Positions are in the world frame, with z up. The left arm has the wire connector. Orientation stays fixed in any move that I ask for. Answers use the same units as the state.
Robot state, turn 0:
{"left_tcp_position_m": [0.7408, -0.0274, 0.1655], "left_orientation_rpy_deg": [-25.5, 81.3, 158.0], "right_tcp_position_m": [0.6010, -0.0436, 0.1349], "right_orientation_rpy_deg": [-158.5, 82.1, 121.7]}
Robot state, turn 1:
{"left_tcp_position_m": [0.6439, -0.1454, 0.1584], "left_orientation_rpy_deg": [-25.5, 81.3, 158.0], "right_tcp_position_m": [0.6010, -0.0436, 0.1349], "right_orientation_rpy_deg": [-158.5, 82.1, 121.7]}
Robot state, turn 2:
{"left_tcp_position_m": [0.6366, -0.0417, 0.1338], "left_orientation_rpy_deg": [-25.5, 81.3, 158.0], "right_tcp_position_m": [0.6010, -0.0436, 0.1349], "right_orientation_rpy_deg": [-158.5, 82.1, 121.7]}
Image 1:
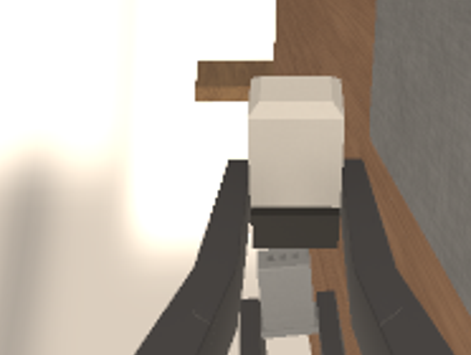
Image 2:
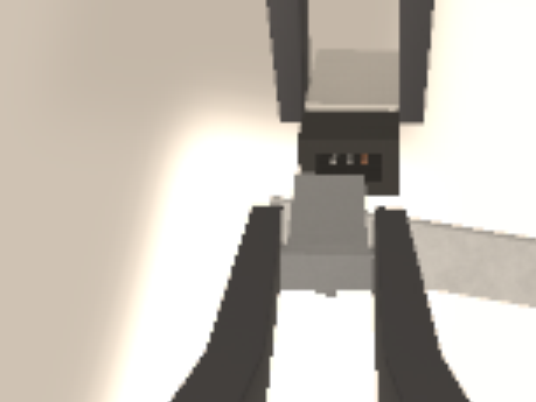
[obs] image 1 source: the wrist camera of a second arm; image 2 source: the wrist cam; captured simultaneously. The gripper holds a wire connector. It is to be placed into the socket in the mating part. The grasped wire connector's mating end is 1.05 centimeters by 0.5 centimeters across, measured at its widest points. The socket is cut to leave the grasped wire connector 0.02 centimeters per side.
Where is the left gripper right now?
[0.6366, -0.0417, 0.1338]
